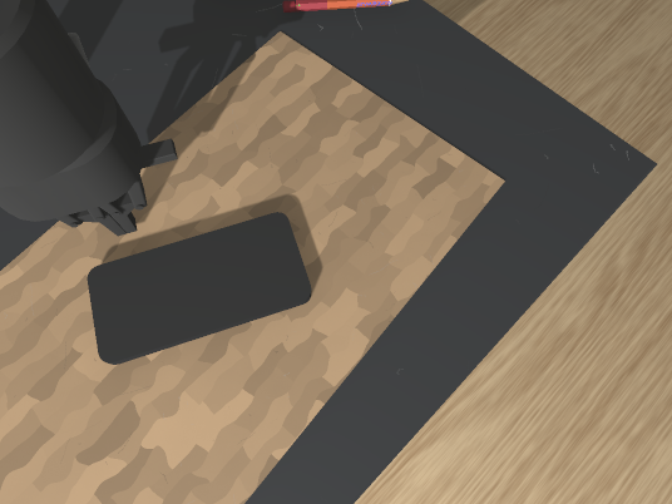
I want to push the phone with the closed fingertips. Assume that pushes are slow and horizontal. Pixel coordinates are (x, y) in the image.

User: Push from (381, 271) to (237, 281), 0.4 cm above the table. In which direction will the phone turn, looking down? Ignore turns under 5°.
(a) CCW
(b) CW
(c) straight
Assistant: c
